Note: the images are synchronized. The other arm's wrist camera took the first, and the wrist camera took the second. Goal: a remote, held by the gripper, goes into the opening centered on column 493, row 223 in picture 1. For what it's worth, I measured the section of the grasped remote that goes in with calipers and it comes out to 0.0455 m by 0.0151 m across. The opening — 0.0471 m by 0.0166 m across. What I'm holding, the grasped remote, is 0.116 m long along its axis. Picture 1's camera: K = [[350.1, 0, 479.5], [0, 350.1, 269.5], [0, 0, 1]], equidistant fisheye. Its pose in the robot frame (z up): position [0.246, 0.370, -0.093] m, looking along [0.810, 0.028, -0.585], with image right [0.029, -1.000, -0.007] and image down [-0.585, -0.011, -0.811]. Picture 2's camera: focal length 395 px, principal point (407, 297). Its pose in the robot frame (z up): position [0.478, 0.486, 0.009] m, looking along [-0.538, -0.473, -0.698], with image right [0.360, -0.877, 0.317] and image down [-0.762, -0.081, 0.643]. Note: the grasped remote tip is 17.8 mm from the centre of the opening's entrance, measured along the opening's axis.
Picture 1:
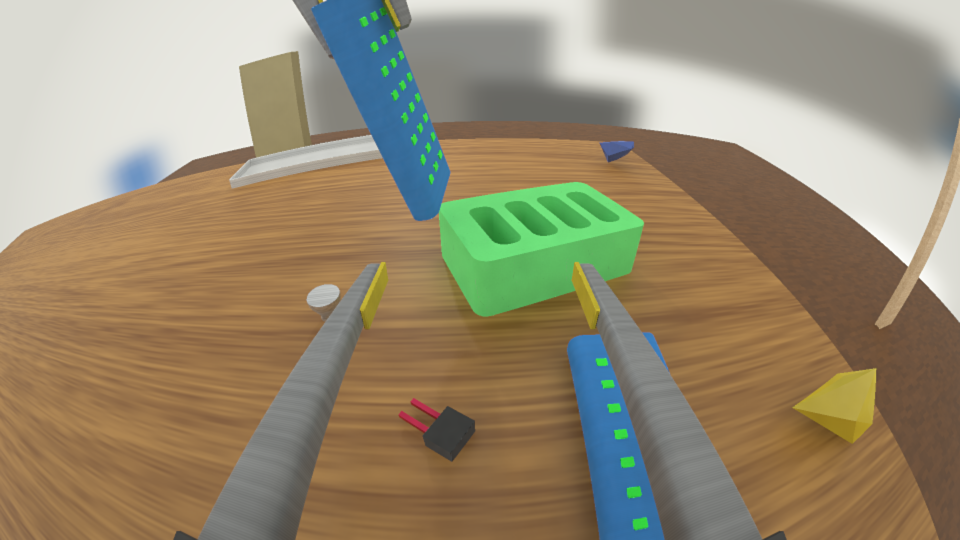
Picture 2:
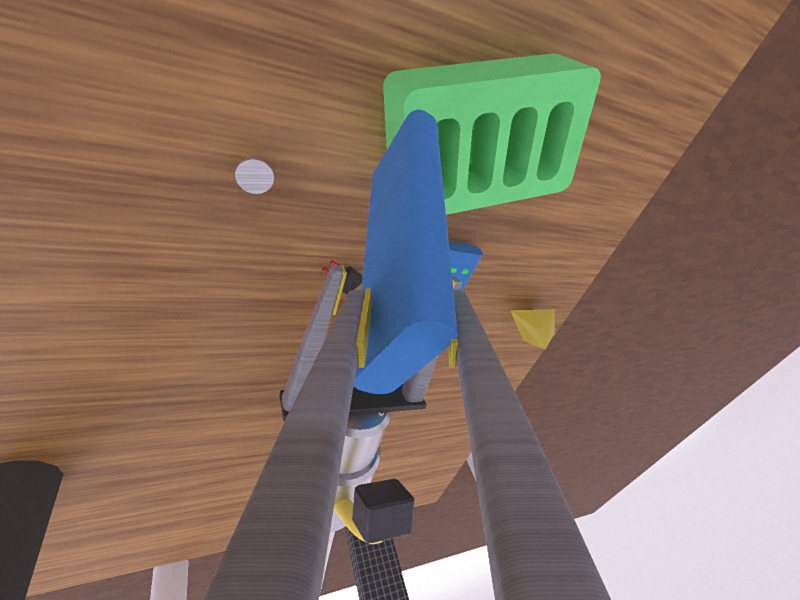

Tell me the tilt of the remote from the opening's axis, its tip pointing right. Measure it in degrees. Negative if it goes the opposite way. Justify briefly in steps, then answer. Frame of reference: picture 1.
Tip at (432, 193)
50 mm back along its center line: (399, 116)
If it were straight, that would be at (427, 105)
The difference has a component of 25.7 px left
At about 1.99 px/mm, that's 25.7 / 1.99 = 12.9 mm
Its tail end leans asin(12.9 / 50) = 15° that way, so its tip points right
Final answer: 15

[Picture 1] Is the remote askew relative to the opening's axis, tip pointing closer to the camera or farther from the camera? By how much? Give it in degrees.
13° farther

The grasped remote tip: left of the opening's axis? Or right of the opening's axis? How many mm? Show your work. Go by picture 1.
Tip at (432, 193), opening at (493, 223)
Gap along the axis ≈ 17.8 mm
Pushed straight in, it lands at (435, 220)
Its miss has a component of 58.4 px left
Scale that way ≈ 1.73 px/mm
Offset = 58.4 / 1.73 = 33.8 mm
Final answer: 33.8 mm left

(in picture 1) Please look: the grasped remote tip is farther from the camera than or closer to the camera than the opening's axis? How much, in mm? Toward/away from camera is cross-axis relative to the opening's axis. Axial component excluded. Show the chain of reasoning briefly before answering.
Picture 1: tip at (432, 193), opening at (493, 223)
Picture 2: tip at (402, 153), opening at (444, 162)
Let g be the gap along the axis, d the offset away from picture 1's camera, and s the offset to the right in picture 1
s ≈ -33.8 mm
In picture 1 it looks 17.1 mm out along the axis: 0.88 g + 0.47 d + 0.05 s = 17.1
In picture 2 it looks -11.2 mm across the axis (right is positive): 0.87 d + 0.49 s = -11.2
Solving: g = 18.1 mm, d = 6.2 mm
Final answer: 6.2 mm farther

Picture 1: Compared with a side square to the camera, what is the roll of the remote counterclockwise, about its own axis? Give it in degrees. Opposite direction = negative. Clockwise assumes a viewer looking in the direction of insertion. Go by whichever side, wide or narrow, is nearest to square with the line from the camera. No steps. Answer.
-26

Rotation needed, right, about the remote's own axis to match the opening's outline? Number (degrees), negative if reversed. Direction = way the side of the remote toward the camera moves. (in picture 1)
30

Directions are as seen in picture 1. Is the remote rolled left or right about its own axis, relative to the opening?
Left

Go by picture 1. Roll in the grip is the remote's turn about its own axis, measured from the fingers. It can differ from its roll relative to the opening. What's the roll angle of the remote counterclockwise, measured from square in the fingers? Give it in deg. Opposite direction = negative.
-30
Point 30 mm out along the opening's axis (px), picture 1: (494, 174)
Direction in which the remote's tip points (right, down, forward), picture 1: [0.25, 0.62, 0.74]
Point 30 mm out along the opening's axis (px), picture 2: (467, 186)
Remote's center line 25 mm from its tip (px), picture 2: (402, 183)
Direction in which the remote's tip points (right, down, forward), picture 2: [0.00, -0.77, 0.64]
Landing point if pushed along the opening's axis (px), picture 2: (392, 139)
